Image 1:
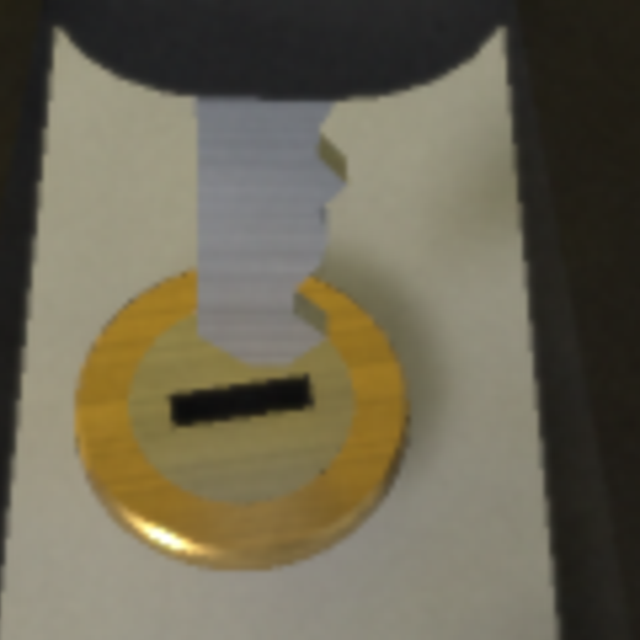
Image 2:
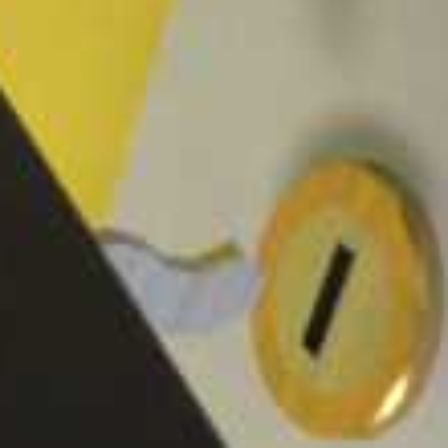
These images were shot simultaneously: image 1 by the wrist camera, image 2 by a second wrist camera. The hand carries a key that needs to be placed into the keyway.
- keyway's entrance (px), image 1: [241, 401]
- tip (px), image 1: [267, 351]
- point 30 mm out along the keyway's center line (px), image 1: [233, 130]
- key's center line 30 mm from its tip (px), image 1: [276, 35]
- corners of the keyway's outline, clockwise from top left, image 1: [168, 394], [309, 374], [315, 408], [173, 428]
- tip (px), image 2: [253, 287]
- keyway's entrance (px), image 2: [328, 300]
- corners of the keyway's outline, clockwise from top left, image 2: [338, 239], [356, 255], [317, 360], [300, 343]
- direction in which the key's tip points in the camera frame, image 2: [0.93, 0.09, 0.36]
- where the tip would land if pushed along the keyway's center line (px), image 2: [344, 291]
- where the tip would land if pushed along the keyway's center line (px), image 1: [268, 417]
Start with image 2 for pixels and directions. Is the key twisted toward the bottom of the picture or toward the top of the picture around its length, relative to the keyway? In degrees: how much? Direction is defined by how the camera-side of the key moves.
down, 9°
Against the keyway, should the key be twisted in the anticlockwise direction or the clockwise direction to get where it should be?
anticlockwise
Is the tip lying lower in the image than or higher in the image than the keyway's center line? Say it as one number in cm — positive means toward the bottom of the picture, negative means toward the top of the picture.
-0.07
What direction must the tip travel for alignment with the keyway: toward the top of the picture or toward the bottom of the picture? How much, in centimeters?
down, 0.07 cm
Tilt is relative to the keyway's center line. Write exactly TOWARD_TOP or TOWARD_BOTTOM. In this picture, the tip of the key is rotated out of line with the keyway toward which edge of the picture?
TOWARD_BOTTOM
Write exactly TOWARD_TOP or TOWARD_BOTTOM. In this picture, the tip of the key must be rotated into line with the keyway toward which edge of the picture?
TOWARD_TOP
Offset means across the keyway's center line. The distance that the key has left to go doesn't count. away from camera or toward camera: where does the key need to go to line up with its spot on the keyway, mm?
away from camera, 2.0 mm
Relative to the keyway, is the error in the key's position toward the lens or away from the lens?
Toward the lens
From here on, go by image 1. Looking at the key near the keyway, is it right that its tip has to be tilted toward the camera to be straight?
No
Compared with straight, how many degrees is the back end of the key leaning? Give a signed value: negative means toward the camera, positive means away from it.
+3°
